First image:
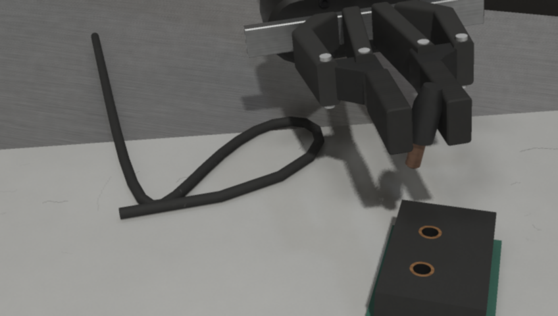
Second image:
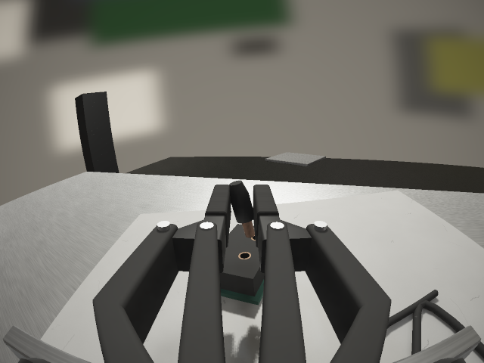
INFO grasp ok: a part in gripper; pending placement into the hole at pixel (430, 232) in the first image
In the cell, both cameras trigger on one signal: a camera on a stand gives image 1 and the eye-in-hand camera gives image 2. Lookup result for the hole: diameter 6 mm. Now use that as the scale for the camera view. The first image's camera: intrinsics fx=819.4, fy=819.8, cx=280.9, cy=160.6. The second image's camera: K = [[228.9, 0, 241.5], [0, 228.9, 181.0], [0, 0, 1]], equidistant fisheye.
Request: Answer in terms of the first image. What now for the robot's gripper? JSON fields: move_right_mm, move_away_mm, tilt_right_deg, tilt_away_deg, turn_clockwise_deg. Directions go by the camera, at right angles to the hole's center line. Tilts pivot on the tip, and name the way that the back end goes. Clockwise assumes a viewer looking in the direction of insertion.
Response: {"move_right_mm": 8.2, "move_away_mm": -9.1, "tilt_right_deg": -9, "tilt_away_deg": -3, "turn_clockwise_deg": 0}
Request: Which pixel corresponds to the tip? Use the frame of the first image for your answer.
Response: (412, 166)
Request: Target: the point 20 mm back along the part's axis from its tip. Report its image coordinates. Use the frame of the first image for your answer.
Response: (425, 115)
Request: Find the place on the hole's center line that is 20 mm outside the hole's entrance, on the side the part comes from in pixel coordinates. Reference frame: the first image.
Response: (434, 184)
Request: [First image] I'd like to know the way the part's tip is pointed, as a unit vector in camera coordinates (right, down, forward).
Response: [-0.15, 0.87, 0.48]
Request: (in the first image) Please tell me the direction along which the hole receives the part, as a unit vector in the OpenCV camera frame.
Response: [0.01, 0.87, 0.49]
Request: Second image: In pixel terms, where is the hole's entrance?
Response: (244, 255)
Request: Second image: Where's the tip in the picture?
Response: (250, 236)
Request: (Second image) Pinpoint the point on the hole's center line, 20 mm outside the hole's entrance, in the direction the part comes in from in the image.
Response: (241, 228)
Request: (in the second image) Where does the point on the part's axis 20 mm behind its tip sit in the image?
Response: (241, 203)
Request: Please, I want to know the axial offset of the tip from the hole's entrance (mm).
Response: 21.1
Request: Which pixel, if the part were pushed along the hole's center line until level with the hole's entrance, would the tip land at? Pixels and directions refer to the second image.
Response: (253, 266)
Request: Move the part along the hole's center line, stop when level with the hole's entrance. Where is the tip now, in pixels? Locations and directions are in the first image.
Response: (408, 216)
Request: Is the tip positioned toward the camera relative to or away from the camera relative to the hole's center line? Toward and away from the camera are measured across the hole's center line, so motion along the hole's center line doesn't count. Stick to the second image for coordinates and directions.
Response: toward
